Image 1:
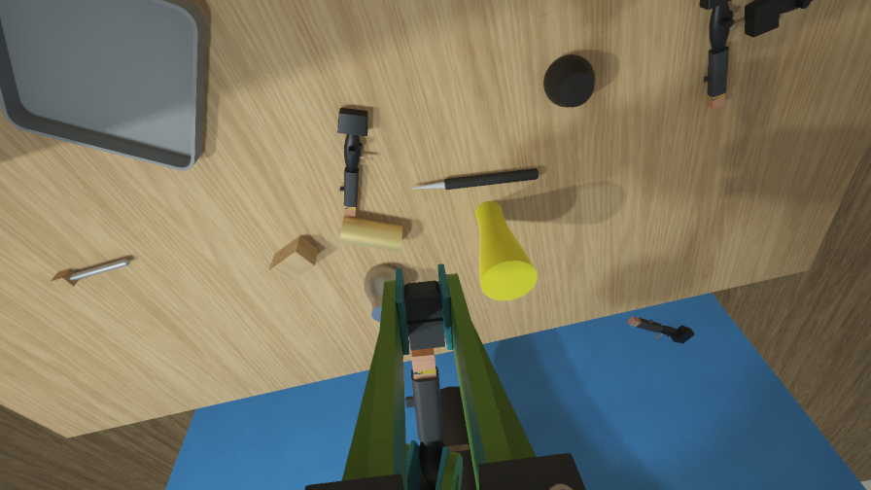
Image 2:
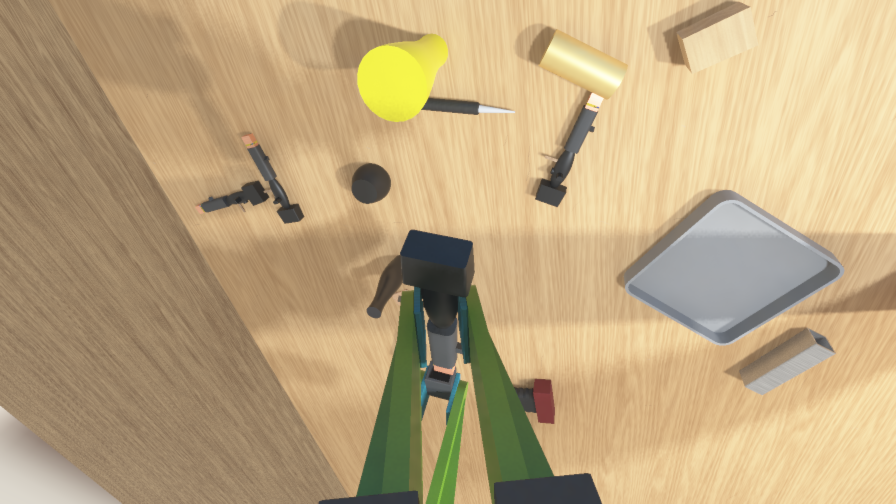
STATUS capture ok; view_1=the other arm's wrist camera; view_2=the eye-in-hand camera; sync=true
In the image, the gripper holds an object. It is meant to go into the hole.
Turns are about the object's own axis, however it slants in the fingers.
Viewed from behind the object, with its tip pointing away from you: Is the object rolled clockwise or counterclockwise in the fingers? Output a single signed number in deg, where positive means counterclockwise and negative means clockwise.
-20
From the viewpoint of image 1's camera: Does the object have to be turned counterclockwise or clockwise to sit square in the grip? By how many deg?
clockwise, 20°
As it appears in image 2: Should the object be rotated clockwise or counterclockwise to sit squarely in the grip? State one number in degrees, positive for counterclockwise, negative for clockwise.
+20
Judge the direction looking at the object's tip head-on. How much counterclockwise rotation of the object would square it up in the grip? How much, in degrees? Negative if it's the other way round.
-20
